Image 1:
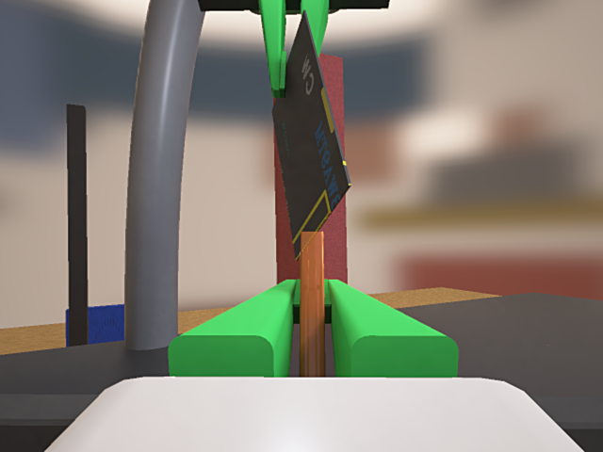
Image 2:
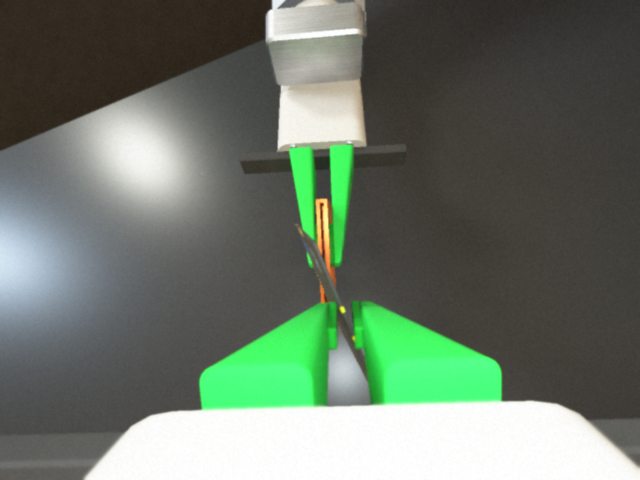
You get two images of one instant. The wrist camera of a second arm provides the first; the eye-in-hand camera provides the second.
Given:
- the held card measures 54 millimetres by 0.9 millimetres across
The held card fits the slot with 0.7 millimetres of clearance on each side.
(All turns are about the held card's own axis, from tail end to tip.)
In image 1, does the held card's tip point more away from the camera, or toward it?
toward
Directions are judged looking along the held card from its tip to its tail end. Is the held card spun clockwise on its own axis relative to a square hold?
yes
